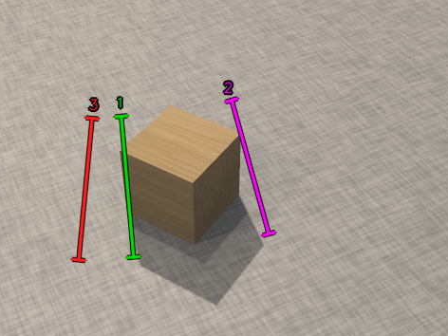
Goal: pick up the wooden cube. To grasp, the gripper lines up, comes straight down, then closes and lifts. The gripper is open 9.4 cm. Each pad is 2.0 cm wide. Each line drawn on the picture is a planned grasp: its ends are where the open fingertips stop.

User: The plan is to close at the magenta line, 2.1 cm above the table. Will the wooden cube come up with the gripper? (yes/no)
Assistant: no
